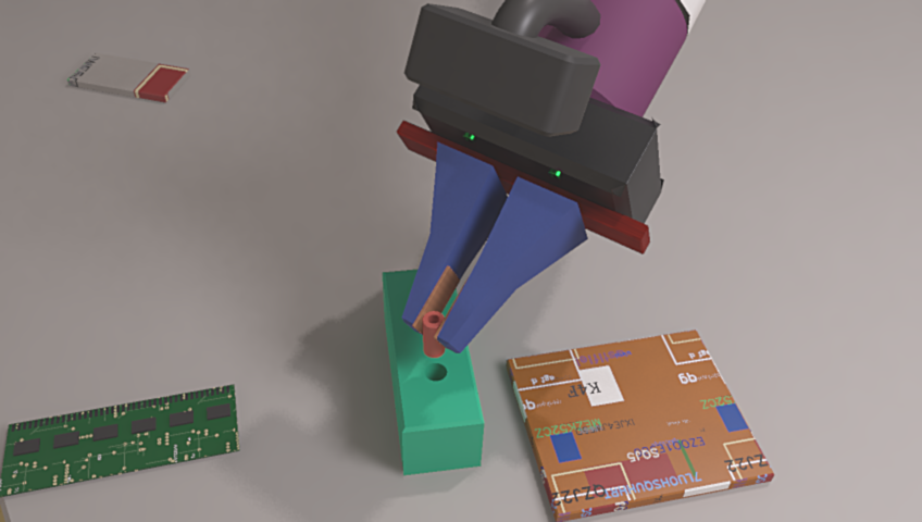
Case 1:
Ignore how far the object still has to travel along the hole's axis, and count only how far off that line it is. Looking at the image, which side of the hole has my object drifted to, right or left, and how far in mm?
Left, 0.6 mm
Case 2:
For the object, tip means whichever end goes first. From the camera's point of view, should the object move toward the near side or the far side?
Toward the far side.
